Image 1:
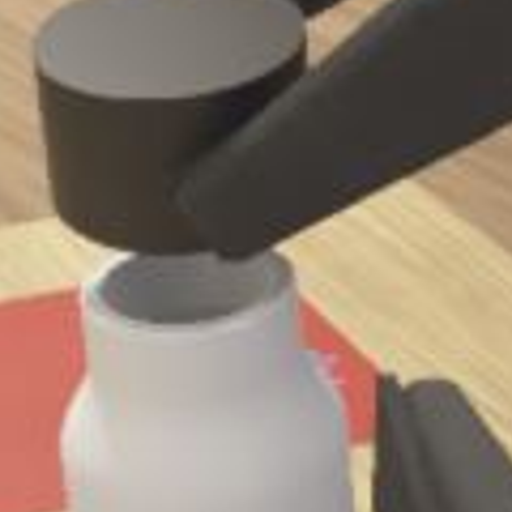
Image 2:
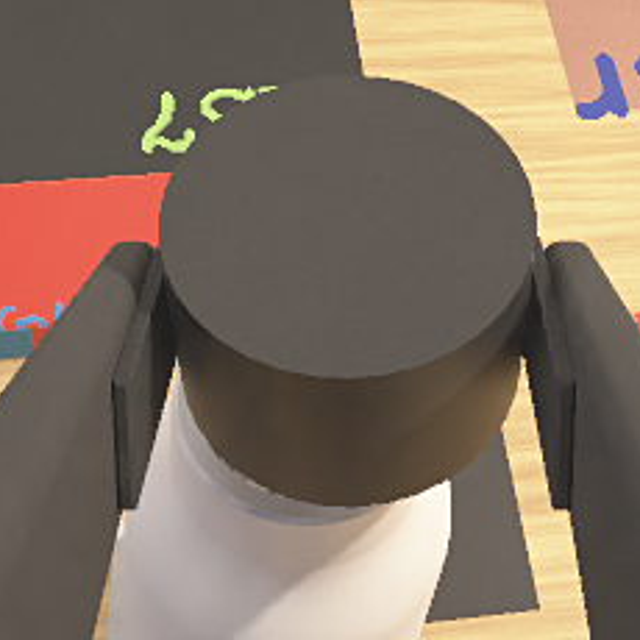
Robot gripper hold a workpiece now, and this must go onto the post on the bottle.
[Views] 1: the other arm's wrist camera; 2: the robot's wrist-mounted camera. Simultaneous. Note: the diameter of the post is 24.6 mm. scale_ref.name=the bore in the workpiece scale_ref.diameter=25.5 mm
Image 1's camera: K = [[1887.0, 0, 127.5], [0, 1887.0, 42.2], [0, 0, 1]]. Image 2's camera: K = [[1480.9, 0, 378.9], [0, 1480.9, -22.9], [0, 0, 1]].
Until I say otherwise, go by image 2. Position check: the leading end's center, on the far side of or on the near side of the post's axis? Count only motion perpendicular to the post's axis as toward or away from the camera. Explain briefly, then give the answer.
Image 2: leading end at (350, 349), post at (305, 396)
Image 1: leading end at (182, 184), post at (187, 281)
Let g be the gap along the axis, d the offset away from image 2's camera, and s the offset to the right in image 2
s ≈ 3.3 mm
In image 2 it looks 4.6 mm out along the axis: 0.52 g + 0.86 d - 0.02 s = 4.6
In image 1 it looks 10.7 mm out along the axis: 0.89 g - 0.03 d + 0.45 s = 10.7
Solving: g = 10.3 mm, d = -0.8 mm
So: near side
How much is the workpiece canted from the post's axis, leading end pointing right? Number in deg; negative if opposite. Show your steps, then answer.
Leading end at (350, 349)
10 mm back along its center line: (349, 281)
If it were straight, that would be at (363, 282)
The difference has a component of 14.3 px left
At about 12.07 px/mm, that's 14.3 / 12.07 = 1.2 mm
Its rear end leans asin(1.2 / 10) = 7° that way, so its leading end points right
So: 7
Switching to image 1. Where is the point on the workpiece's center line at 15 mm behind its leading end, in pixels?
(171, 66)
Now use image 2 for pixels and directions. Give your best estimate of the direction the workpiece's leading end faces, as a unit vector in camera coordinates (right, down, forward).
[0.00, 0.73, 0.68]
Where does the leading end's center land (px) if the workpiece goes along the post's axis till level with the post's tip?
(339, 411)
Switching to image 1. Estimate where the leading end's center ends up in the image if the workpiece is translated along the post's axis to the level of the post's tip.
(191, 267)
